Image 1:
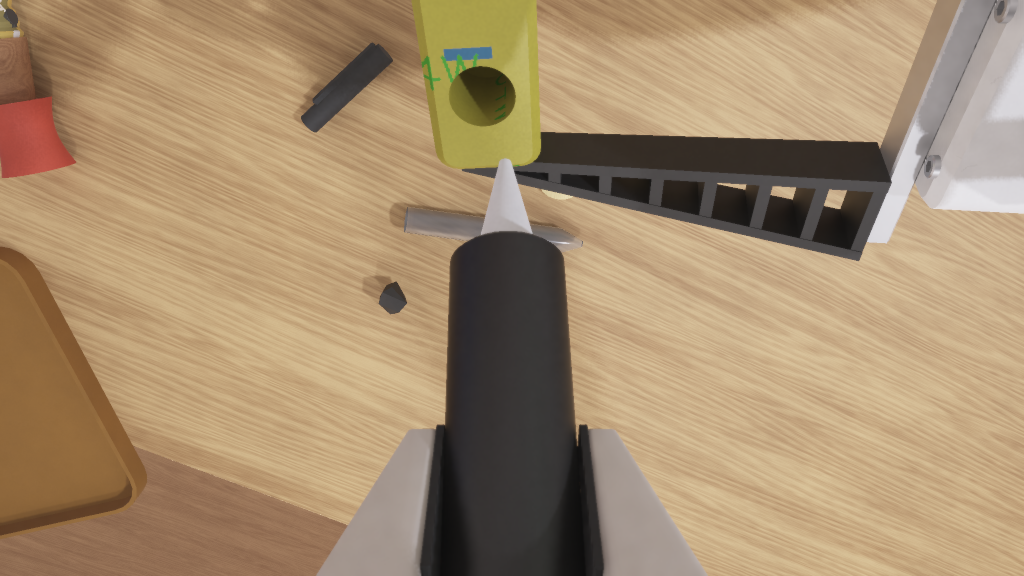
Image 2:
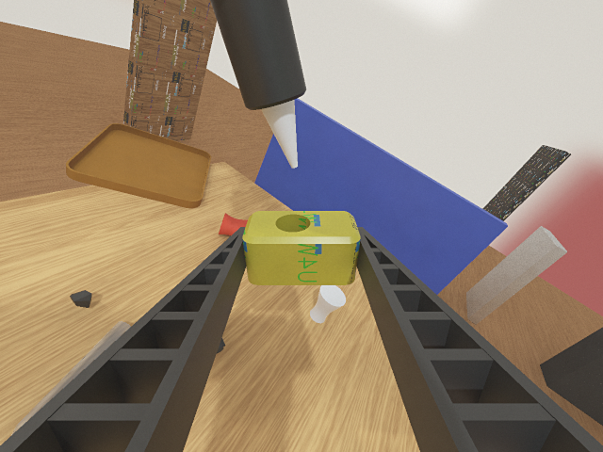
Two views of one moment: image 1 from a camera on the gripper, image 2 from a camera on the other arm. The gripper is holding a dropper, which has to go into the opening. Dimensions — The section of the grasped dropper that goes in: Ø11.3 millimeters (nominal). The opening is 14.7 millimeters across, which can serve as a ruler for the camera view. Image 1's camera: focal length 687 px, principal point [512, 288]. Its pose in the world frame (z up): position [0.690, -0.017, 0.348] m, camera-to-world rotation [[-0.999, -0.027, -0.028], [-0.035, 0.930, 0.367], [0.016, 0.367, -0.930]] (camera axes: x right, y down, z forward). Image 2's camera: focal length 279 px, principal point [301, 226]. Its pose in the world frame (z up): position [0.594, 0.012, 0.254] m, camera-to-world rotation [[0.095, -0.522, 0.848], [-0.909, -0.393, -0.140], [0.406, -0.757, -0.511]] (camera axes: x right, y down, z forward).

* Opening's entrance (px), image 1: [482, 97]
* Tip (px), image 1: [505, 162]
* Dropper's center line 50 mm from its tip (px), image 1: [510, 413]
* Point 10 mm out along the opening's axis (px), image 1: [480, 122]
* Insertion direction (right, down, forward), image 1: [0.00, -0.71, 0.70]
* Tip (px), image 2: [294, 166]
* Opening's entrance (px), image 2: [292, 222]
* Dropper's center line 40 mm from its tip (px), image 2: [258, 34]
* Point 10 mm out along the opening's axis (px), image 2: [292, 201]
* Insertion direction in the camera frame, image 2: [0.00, 0.85, 0.52]
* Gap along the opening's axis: 26.4 mm
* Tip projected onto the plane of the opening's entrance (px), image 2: [295, 229]
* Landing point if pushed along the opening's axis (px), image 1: [506, 91]

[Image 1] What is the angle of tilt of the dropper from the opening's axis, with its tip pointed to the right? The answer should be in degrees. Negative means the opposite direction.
-2

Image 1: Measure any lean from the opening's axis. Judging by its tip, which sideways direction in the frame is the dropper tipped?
Left

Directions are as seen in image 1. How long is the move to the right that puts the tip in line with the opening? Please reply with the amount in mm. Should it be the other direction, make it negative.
-5.1

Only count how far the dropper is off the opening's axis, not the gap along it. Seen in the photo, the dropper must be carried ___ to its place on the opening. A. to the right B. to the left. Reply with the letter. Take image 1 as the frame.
B

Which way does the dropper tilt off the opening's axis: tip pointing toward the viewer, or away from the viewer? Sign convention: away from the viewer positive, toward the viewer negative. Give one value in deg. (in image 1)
-14

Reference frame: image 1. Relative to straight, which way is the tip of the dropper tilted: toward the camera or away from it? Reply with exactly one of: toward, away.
toward

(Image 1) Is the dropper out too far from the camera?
No

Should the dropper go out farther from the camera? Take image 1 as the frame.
Yes

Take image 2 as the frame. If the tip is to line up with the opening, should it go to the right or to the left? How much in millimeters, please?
Left, 1.0 mm

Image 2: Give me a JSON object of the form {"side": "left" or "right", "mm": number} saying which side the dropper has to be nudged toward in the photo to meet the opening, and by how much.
{"side": "left", "mm": 1.0}

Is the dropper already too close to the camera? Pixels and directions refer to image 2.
Yes

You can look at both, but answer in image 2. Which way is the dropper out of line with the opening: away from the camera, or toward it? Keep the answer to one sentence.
It is out of line toward the camera.
